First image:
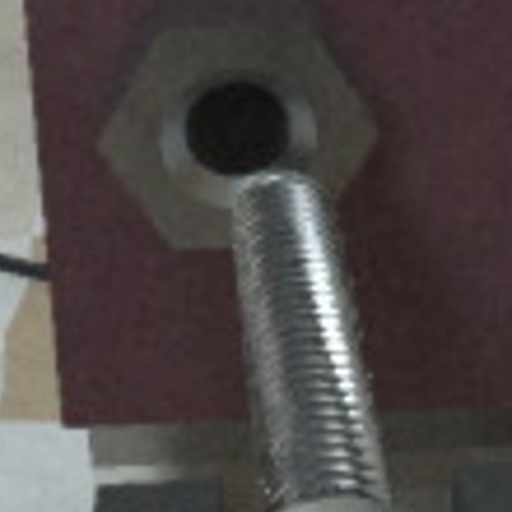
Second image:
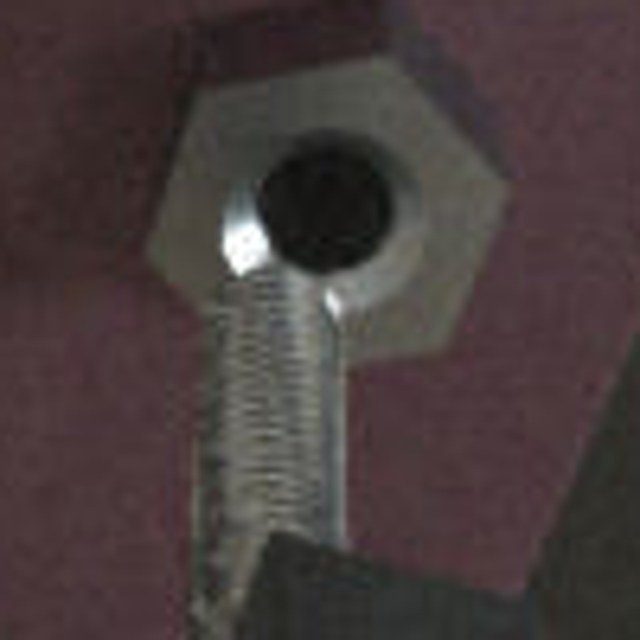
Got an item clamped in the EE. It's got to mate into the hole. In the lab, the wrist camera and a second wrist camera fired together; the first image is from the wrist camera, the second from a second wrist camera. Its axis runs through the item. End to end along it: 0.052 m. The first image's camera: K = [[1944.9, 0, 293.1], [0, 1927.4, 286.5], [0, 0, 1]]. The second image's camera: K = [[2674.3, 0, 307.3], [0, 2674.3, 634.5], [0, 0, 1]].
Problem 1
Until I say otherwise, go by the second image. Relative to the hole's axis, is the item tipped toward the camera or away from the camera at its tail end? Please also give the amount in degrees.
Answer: 0.0°

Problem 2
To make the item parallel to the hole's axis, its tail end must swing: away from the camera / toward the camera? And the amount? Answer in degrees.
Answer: 0.0°

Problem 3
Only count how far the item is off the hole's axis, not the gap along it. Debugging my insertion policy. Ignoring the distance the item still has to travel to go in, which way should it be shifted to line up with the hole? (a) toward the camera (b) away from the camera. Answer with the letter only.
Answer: a

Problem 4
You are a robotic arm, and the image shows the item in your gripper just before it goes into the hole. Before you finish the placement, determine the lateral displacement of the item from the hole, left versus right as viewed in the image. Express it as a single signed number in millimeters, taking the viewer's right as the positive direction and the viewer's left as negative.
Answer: -3.0 mm

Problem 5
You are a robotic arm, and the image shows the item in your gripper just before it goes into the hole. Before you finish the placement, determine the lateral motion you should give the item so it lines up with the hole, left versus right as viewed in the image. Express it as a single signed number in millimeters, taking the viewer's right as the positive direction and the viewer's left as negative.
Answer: +3.0 mm
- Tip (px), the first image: [283, 216]
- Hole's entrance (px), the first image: [239, 140]
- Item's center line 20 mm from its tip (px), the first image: [304, 356]
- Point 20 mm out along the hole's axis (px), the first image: [253, 264]
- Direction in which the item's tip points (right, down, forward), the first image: [-0.07, -0.50, 0.86]
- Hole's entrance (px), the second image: [325, 224]
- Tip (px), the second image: [273, 323]
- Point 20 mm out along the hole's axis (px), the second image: [327, 385]
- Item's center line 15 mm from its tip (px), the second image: [270, 454]
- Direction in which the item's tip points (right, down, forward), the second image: [0.00, -0.56, 0.83]
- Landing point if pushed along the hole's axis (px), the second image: [275, 254]
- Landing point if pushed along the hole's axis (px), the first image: [275, 163]

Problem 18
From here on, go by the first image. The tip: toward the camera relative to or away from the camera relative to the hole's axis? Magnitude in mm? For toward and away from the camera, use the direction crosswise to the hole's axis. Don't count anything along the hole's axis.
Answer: Away, 2.5 mm

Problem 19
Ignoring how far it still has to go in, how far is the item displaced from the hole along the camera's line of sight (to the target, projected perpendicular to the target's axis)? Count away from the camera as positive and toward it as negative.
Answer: +2.5 mm
